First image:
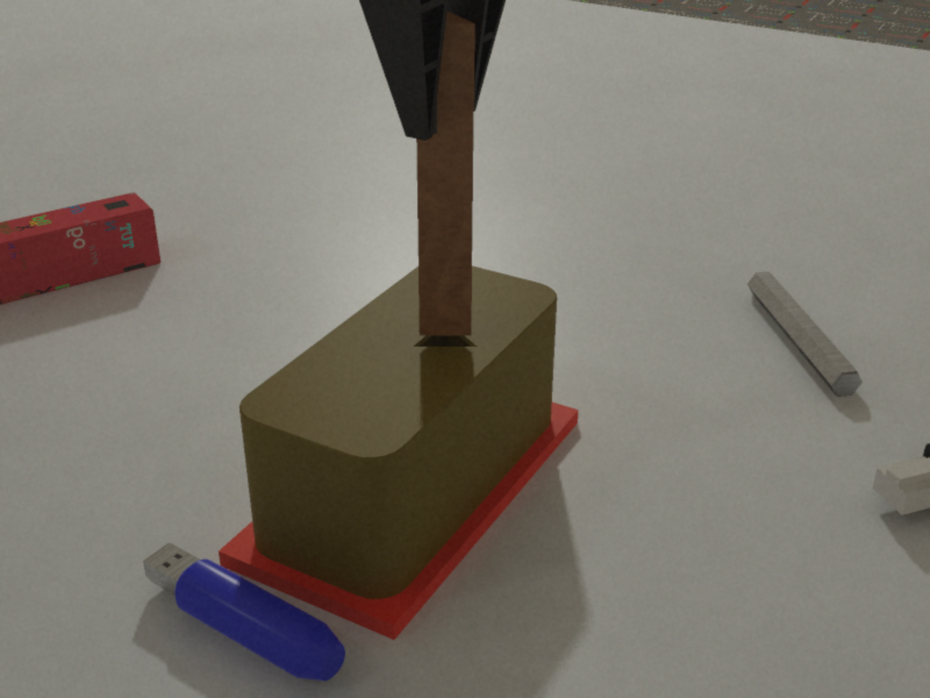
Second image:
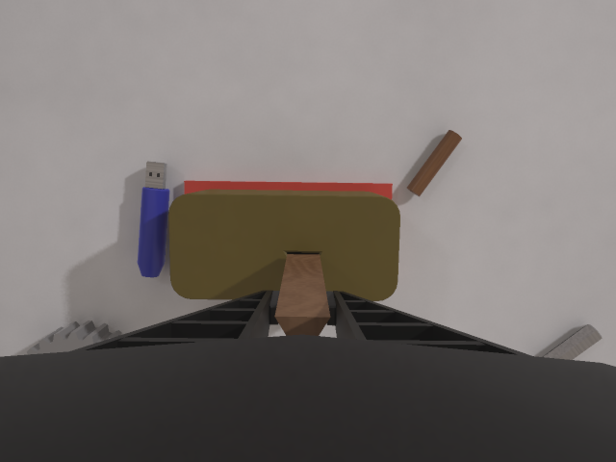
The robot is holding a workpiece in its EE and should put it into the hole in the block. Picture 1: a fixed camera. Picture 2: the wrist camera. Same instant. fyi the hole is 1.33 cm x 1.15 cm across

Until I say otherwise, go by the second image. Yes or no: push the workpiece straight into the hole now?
Yes. It's lined up and straight, so guide it straight in.
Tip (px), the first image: (445, 327)
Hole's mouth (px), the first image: (445, 337)
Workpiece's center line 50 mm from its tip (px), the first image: (445, 133)
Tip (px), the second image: (303, 263)
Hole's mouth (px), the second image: (302, 262)
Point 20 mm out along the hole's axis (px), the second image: (302, 273)
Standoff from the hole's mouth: 2.5 mm
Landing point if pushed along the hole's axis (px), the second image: (303, 262)
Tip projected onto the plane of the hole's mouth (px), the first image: (445, 336)
